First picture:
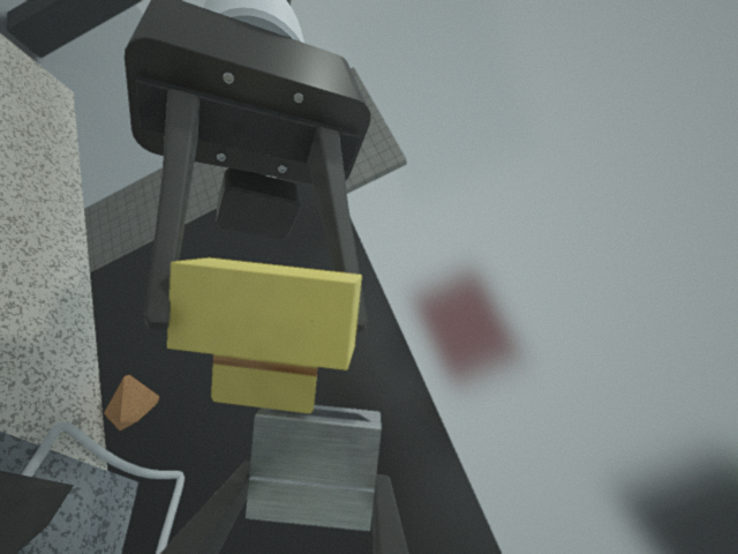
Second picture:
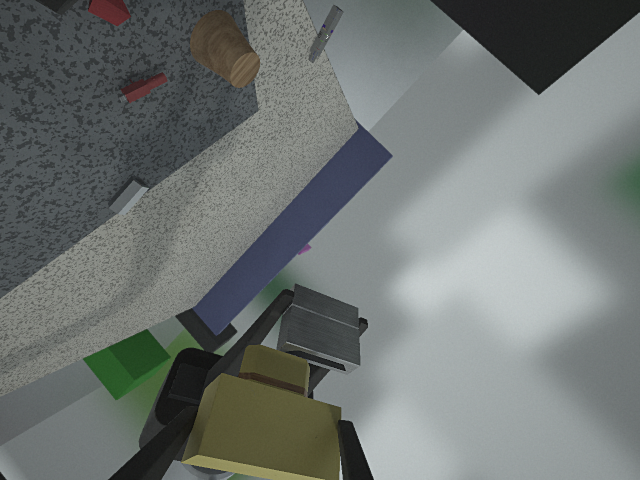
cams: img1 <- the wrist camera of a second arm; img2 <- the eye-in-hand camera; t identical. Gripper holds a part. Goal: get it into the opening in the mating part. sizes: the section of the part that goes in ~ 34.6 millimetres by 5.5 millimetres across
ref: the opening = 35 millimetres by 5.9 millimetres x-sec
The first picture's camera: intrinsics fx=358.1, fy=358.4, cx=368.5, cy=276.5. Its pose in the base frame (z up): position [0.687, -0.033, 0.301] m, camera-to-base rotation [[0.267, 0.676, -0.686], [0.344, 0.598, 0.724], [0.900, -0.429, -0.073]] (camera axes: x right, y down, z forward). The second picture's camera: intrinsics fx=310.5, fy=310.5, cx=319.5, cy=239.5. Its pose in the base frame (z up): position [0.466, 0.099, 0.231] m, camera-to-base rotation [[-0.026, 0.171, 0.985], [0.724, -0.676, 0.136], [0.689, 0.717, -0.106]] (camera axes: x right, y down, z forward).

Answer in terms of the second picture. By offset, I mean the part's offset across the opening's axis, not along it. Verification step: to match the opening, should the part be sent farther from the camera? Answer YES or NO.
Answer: YES
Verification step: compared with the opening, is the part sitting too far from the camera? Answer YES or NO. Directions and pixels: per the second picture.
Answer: NO
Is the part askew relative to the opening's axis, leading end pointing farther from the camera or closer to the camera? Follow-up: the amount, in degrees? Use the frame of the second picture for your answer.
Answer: Closer, 3°
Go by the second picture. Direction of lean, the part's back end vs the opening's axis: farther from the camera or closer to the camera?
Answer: Farther
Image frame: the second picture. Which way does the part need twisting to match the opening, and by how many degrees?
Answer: Counterclockwise, 2°
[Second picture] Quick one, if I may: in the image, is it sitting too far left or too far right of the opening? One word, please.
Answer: left
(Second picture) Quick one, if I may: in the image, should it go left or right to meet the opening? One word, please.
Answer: right
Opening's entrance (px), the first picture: (320, 413)
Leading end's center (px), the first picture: (264, 403)
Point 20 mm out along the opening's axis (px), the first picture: (326, 356)
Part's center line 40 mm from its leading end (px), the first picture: (273, 287)
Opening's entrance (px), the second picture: (318, 359)
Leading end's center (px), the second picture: (281, 354)
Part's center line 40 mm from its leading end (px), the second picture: (264, 453)
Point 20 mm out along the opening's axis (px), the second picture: (316, 402)
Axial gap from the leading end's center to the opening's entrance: 2 mm
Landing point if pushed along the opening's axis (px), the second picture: (282, 350)
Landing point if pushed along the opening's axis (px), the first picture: (263, 409)
